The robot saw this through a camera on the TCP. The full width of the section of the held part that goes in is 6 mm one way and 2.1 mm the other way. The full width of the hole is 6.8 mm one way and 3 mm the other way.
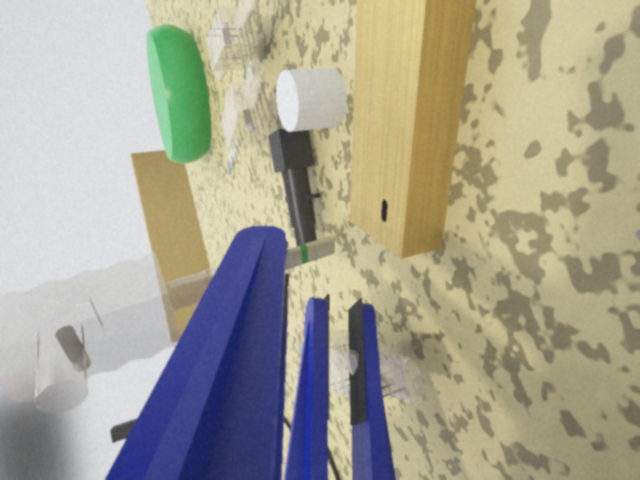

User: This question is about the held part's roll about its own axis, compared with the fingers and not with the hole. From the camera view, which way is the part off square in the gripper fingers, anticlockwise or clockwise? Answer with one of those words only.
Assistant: clockwise
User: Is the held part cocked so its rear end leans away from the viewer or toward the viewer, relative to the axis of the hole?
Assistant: Away
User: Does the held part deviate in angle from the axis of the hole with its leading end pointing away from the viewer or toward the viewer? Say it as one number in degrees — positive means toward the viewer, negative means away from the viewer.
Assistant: +2.3
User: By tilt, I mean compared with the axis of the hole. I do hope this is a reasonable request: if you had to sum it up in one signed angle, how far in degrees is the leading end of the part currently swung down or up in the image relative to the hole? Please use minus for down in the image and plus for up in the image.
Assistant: +5.1°
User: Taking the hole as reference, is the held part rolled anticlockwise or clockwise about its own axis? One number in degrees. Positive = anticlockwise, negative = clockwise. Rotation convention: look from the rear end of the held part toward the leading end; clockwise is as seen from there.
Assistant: -8.8
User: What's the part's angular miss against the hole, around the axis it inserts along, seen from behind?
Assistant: 8.8 degrees clockwise
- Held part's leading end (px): (333, 244)
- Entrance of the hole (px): (384, 210)
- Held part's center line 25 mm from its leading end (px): (246, 272)
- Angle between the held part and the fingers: 63.8°
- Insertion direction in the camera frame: [0.90, -0.19, 0.39]
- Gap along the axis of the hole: 17 mm
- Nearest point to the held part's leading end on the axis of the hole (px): (330, 221)
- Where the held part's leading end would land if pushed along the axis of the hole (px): (386, 232)
